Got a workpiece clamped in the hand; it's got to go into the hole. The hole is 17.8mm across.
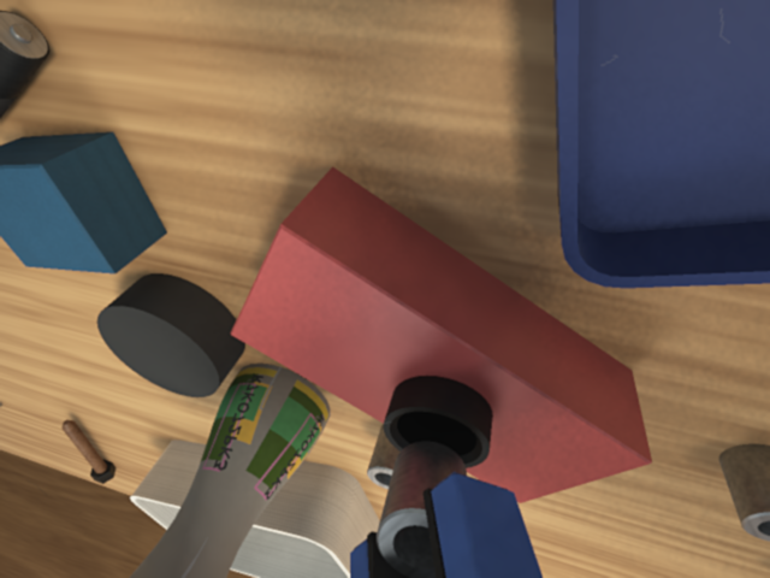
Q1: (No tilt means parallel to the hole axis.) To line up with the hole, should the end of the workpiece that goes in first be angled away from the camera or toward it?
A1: toward
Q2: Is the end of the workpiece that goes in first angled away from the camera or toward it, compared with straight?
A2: away
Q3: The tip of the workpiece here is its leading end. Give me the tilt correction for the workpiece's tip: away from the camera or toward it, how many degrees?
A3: Toward the camera, 23.9°
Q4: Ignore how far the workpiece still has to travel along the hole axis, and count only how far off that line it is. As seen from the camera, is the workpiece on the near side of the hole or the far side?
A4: far
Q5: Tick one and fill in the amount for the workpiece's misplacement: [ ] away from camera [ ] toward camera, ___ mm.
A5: Away from camera, 4 mm
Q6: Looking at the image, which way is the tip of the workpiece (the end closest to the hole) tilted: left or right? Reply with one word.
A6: left
